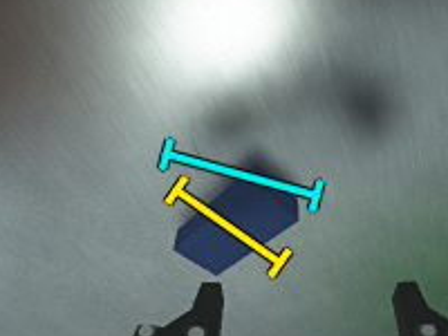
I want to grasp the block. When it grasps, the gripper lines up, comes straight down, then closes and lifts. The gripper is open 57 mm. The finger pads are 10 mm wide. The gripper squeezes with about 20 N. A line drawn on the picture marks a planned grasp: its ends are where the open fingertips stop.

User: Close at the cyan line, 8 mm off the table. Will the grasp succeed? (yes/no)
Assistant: no
